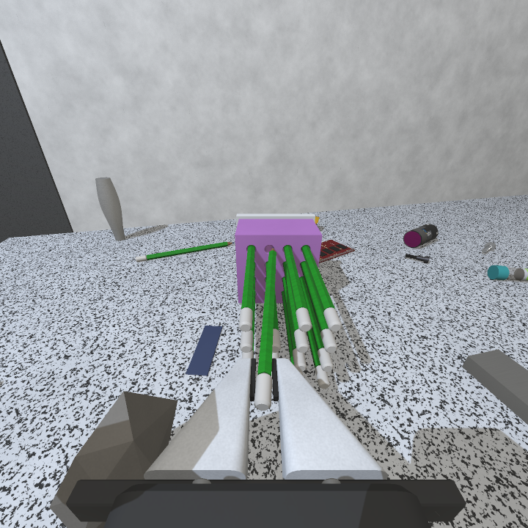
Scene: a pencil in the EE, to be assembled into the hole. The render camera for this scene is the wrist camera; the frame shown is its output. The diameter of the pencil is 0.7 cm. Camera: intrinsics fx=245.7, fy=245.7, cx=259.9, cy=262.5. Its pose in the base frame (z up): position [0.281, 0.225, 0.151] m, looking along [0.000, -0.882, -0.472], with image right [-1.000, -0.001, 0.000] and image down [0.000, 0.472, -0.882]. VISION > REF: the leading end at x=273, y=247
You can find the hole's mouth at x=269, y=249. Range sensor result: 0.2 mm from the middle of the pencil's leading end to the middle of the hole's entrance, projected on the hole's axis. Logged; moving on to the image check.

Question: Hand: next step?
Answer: Tilt the pencil's rear end 5 degrees right and 3 degrees toward the camera, pivoting on its leading end. Shift the pencil 0.003 m left and 0.002 m away from the camera. Then guide it straight in.
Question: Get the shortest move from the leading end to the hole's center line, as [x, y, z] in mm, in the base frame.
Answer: [3.0, 0.0, -1.9]
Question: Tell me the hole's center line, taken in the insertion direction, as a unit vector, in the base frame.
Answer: [0.00, -1.00, 0.00]
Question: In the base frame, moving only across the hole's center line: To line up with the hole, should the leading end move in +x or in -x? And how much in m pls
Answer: 0.003 m +x
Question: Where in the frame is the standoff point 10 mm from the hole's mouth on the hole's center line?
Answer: x=269, y=254
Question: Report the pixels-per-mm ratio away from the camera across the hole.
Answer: 1.0
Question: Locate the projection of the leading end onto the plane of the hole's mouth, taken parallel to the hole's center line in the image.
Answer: x=273, y=247
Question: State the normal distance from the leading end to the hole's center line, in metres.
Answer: 0.004
